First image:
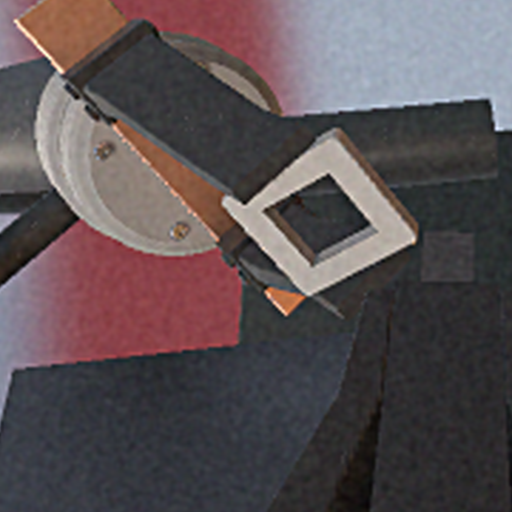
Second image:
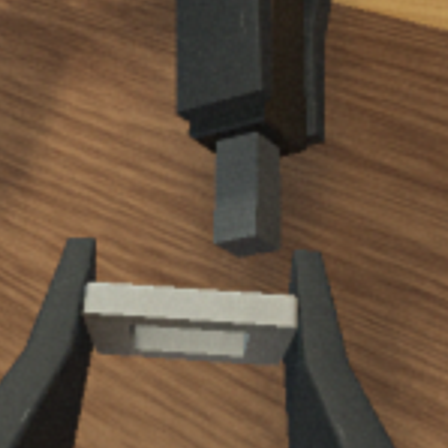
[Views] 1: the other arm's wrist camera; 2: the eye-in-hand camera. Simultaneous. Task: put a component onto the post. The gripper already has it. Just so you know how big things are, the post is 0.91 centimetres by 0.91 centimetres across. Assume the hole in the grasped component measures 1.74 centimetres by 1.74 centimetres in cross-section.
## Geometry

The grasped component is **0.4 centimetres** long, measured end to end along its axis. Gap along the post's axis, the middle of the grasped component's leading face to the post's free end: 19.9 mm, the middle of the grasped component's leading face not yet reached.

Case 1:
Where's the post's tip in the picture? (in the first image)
[448, 252]
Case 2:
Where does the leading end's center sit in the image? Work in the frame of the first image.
[320, 221]
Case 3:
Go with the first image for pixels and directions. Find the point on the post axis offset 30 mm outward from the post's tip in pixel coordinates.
[450, 175]
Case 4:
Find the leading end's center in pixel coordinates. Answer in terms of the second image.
[191, 312]
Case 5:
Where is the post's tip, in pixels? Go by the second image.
[247, 246]
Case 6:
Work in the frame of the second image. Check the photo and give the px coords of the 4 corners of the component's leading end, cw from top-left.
[85, 281], [299, 295], [279, 339], [99, 327]
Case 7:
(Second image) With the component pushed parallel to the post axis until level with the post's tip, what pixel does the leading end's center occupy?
[195, 191]
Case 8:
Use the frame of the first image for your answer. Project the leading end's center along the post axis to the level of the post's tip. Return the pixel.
[306, 277]
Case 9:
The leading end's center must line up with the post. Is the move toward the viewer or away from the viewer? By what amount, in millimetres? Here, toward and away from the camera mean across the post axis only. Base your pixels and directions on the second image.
26.0 mm away
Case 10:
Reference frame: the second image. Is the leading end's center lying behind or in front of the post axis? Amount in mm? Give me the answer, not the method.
26.0 mm in front
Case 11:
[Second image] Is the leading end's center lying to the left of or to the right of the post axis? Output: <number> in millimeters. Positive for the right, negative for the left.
-9.1
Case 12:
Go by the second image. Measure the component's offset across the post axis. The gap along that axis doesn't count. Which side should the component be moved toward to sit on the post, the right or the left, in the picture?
right
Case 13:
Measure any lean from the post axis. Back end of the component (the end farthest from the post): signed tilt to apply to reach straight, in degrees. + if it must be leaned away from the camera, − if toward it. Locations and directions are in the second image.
-3°
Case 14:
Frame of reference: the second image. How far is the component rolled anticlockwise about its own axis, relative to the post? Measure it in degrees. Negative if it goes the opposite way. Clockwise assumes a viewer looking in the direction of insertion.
-35
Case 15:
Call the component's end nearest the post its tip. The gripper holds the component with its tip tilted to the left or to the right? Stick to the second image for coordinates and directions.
The tip is tilted to the right.
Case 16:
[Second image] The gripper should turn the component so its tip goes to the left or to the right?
So the tip goes to the left.
